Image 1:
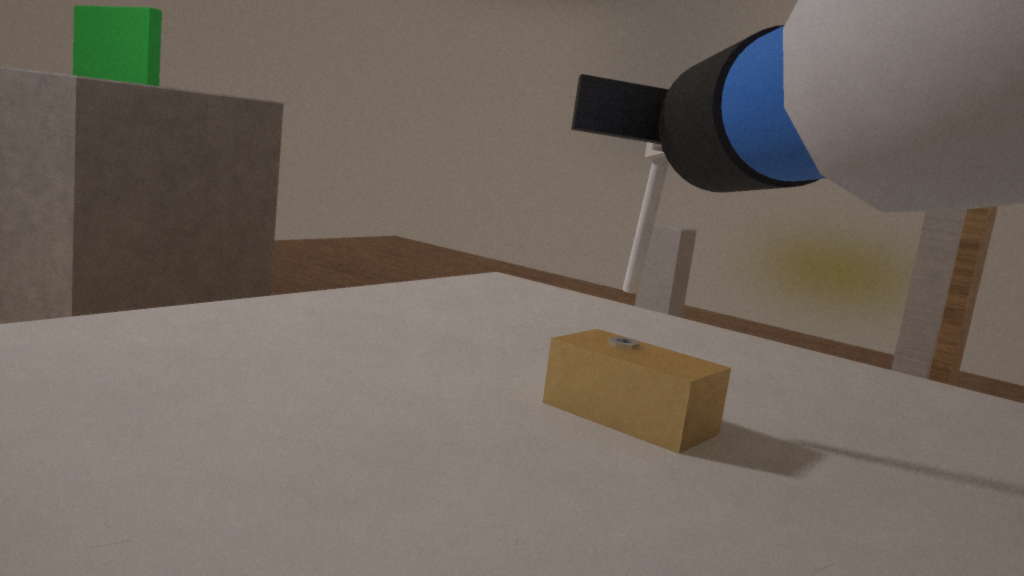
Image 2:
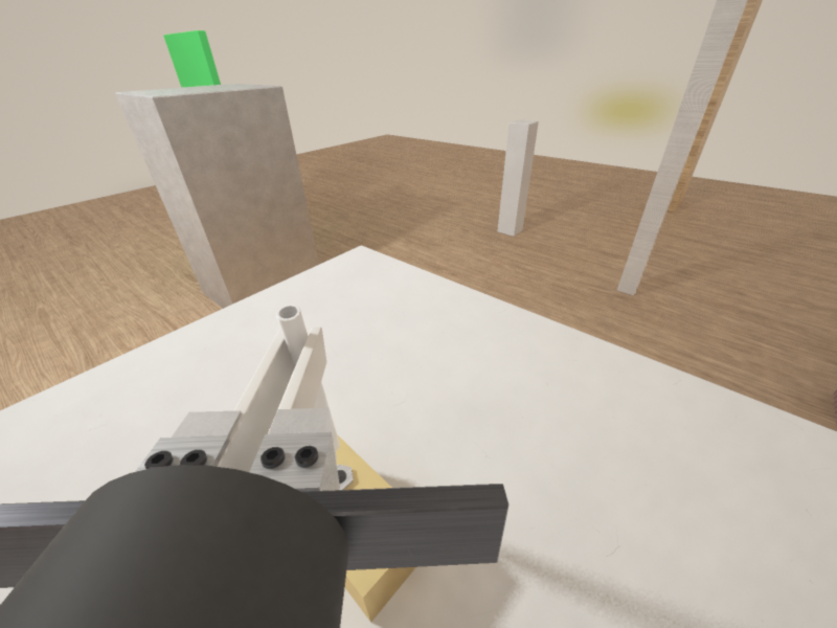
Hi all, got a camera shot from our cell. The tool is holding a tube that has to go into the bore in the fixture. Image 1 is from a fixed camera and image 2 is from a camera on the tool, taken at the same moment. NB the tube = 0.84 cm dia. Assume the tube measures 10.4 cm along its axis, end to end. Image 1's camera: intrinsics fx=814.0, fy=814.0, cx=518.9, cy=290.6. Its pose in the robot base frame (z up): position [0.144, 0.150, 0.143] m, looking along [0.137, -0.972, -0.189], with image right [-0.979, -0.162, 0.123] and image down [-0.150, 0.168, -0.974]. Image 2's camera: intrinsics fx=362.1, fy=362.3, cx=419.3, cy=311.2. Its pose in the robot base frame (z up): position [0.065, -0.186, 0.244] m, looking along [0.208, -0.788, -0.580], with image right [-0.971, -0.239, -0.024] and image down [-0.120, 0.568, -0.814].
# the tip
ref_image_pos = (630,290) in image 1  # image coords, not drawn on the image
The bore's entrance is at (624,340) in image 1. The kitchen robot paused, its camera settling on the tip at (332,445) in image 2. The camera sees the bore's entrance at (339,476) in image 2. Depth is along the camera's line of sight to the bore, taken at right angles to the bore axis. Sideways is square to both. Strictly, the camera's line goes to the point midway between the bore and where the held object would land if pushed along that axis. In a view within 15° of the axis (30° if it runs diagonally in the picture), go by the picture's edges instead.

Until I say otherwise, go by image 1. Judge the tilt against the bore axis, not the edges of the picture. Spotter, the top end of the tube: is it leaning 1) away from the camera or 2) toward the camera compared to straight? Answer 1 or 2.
2
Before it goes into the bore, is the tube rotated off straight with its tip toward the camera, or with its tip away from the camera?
It's rotated with its tip away from the camera.
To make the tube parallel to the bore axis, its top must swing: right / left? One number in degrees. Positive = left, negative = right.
4.5
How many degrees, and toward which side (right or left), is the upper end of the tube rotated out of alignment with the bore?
4.5° to the right
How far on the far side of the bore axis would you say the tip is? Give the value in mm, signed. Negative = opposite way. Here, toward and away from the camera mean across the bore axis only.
2.4
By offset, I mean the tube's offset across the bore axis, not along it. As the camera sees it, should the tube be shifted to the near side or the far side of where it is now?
the near side
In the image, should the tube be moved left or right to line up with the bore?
Right
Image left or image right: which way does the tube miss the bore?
Image left
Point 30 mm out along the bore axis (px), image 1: (632,287)
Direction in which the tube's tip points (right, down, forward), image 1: [-0.18, 0.93, 0.33]
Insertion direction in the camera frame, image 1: [-0.12, 0.97, 0.19]
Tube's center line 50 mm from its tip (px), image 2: (315,396)
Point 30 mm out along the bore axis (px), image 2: (331,446)
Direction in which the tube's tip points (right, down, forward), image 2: [-0.02, 0.71, 0.70]
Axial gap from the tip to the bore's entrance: 27.6 mm
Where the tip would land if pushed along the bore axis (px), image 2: (339,472)
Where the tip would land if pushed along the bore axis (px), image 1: (622,339)
